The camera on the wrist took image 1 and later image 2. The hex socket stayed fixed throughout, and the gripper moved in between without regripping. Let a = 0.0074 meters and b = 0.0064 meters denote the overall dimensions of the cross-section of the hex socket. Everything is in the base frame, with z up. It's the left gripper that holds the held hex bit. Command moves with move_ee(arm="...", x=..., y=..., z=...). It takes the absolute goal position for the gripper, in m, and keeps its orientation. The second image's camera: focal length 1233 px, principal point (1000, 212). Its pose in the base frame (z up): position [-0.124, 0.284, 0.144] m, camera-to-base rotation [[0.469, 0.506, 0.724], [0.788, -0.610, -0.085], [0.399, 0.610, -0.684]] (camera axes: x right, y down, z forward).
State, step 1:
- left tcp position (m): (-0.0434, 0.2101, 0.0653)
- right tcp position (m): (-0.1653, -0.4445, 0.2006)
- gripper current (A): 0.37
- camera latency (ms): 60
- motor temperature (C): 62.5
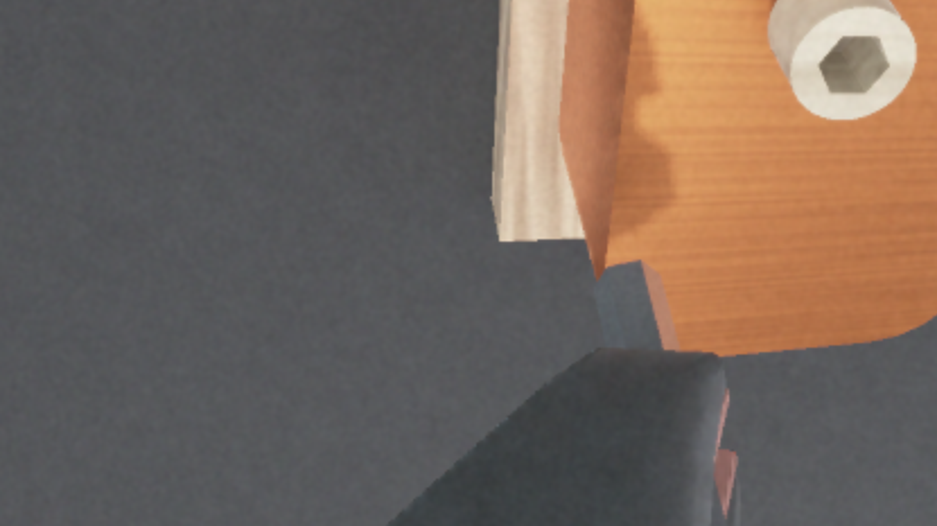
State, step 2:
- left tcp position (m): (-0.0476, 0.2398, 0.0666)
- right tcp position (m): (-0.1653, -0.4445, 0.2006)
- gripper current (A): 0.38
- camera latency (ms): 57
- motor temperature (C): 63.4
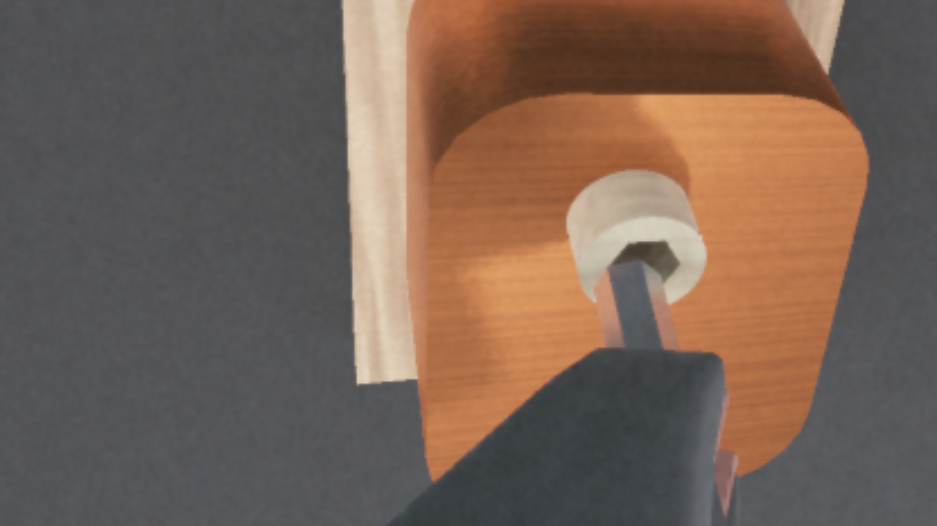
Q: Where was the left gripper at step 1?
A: (-0.0434, 0.2101, 0.0653)
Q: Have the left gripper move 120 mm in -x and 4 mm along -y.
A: move_ee(arm="left", x=-0.1676, y=0.2358, z=0.0666)
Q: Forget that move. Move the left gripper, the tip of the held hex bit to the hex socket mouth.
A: move_ee(arm="left", x=-0.0461, y=0.2412, z=0.0649)
